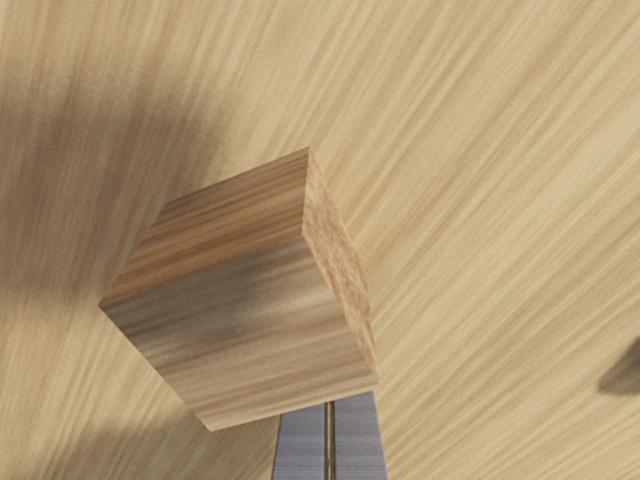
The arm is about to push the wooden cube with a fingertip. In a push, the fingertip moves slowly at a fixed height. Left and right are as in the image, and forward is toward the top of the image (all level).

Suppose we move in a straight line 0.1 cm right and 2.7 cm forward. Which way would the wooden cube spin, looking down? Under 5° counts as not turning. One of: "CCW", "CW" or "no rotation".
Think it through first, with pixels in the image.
The push goes from [328, 381] to [336, 291].
In the image, it goes mostly up.
The center of mass is at [261, 284]. Projected to the push's height, it's at [265, 262].
The push's line passes right of the center of mass.
Pushing up, right of the center of mass, turns it counterclockwise.
Answer: CCW
